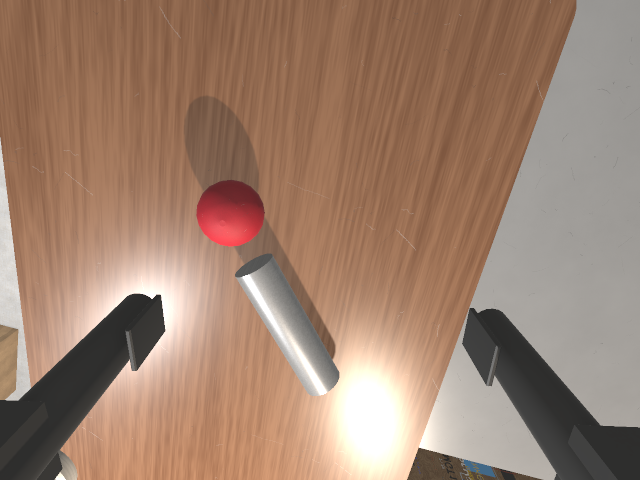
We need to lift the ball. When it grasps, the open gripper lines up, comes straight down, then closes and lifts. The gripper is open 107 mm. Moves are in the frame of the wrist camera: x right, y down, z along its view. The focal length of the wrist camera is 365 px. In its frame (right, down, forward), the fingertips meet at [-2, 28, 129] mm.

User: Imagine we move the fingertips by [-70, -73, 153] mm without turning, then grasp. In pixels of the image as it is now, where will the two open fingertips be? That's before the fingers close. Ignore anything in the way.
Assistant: [158, 178] and [296, 184]

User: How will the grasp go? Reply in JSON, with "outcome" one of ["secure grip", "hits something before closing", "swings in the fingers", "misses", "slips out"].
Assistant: {"outcome": "slips out"}
